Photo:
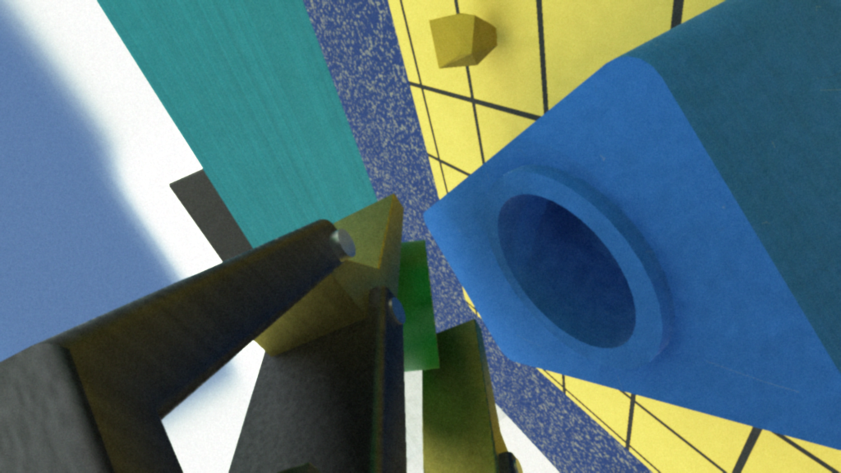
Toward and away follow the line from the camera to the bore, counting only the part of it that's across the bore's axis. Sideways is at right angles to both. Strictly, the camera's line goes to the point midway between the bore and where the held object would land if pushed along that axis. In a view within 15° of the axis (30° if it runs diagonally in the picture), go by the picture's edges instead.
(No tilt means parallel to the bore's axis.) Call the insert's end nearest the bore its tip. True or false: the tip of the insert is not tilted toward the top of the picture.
True
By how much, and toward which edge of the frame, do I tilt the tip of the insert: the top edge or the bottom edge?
27° toward the top edge
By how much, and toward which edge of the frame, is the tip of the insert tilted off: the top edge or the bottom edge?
27° toward the bottom edge
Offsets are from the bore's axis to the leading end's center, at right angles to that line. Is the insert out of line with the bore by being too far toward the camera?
No
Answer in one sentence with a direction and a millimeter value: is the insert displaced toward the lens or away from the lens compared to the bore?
It is displaced 27.6 mm away from the lens.
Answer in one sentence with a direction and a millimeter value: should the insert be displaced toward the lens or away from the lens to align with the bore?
It should be displaced 27.6 mm toward the lens.
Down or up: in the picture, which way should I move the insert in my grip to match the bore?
down
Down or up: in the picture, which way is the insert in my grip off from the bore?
up
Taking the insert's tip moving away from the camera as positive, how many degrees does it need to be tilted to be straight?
13°
